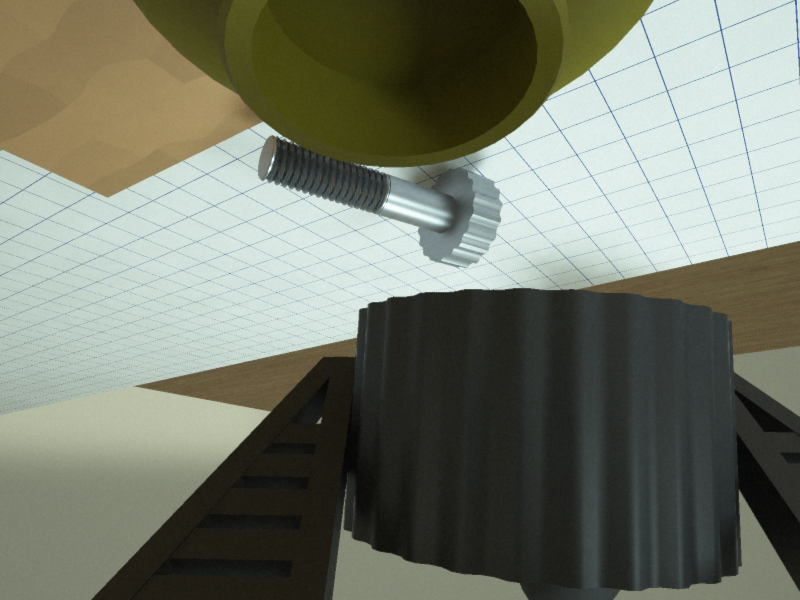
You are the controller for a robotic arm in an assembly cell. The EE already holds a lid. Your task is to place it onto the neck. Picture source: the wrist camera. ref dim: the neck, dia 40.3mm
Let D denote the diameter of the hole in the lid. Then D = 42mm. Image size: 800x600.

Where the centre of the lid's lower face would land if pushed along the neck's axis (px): (517, 164)
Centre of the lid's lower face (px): (532, 324)
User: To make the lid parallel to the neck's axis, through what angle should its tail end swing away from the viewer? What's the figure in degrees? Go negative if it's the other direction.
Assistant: -10
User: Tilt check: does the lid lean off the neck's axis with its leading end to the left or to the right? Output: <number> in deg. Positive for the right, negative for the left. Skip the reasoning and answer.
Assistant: 5
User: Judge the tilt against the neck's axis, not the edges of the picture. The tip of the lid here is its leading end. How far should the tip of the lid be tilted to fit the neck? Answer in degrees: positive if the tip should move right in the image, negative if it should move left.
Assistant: -5°
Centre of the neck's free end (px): (394, 74)
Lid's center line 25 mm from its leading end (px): (528, 520)
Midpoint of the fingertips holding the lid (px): (521, 373)
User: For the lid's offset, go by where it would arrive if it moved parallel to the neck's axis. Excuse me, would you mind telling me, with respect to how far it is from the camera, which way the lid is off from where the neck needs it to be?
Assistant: Too far from the camera
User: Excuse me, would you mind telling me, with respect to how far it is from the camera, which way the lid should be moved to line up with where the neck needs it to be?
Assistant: Nearer the camera
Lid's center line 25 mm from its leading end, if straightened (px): (550, 524)
